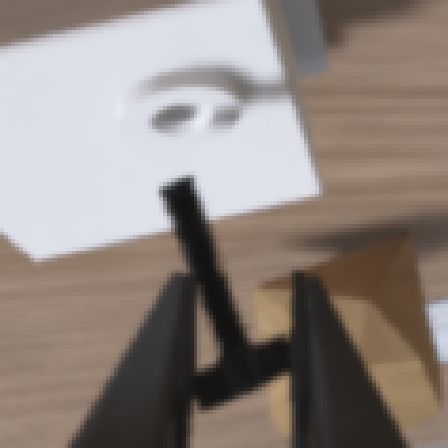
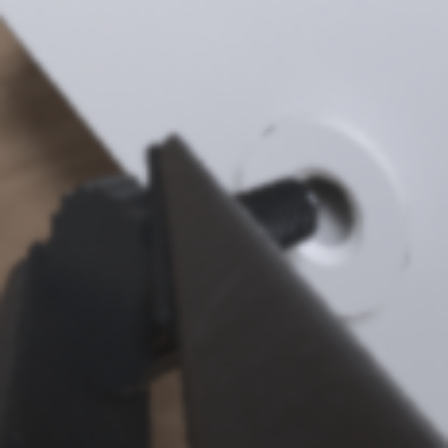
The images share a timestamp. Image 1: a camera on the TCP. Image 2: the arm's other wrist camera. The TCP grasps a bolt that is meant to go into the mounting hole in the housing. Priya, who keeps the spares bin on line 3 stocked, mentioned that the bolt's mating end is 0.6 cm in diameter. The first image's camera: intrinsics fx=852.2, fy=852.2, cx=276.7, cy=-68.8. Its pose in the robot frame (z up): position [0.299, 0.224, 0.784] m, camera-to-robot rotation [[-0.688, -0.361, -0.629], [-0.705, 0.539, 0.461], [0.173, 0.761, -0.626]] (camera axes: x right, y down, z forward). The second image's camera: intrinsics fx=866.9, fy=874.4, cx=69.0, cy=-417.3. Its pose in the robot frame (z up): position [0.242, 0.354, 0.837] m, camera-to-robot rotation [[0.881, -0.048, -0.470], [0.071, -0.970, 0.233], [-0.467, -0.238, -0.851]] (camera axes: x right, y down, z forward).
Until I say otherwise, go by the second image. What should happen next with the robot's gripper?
Tilt the bolt's back end 20.0° right and 2.9° down in the image, pivoting on its leading end. Move the bolt 3.4 mm down in the image. Then slide it straight in.
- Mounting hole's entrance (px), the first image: (181, 119)
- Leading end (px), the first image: (175, 182)
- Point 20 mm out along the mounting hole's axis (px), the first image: (196, 249)
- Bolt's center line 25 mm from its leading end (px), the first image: (237, 356)
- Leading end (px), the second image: (296, 208)
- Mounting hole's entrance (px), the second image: (320, 215)
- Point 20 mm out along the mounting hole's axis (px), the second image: (273, 295)
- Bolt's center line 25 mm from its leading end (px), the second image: (133, 271)
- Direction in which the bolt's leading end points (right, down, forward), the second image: [0.74, 0.23, 0.63]
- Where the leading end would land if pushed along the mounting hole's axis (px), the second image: (315, 180)
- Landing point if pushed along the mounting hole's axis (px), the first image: (170, 129)
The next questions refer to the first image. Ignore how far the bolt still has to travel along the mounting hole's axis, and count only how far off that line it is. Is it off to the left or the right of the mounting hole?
left
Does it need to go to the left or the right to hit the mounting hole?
right
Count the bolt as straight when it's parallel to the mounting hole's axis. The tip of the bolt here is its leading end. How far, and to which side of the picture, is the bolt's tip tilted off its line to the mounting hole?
13.6° to the left
